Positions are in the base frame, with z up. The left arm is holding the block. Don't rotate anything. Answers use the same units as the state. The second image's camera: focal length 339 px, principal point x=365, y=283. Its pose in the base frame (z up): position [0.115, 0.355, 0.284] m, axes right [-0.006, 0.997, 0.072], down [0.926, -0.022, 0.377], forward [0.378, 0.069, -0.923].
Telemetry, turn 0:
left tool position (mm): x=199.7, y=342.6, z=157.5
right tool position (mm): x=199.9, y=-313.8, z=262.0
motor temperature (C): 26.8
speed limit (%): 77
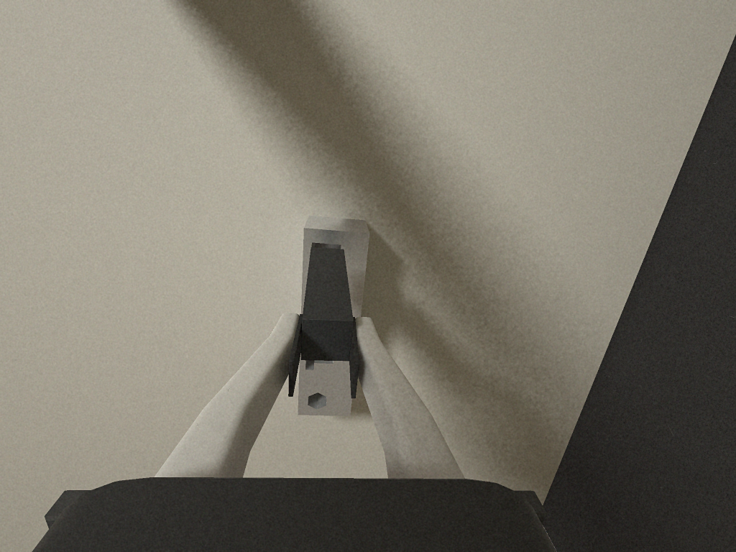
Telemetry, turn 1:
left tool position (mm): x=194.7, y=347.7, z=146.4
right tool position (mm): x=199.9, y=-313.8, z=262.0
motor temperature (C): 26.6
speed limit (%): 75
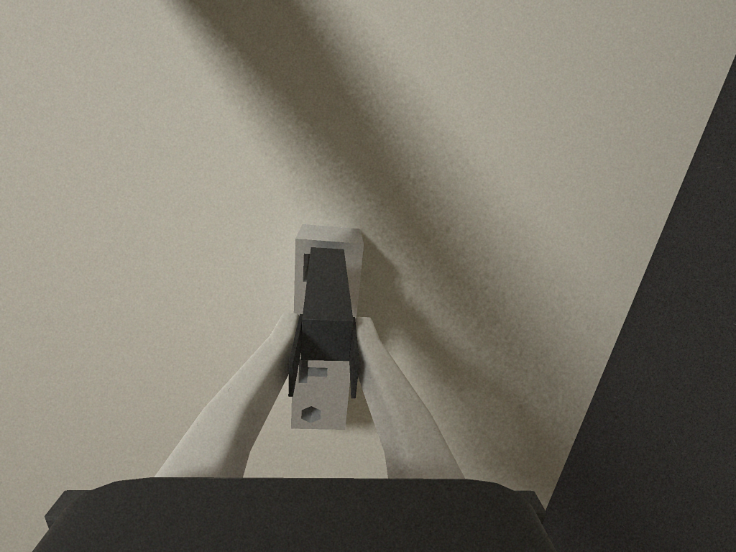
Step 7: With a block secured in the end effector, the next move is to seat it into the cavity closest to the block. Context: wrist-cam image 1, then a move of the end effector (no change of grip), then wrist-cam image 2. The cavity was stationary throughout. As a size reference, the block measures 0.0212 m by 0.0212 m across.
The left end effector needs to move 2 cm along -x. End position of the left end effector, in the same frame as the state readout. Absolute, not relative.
x=174.7, y=347.7, z=146.4
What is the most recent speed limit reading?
75%
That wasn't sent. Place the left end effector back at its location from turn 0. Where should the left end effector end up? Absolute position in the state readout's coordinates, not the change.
x=199.7, y=342.6, z=157.5
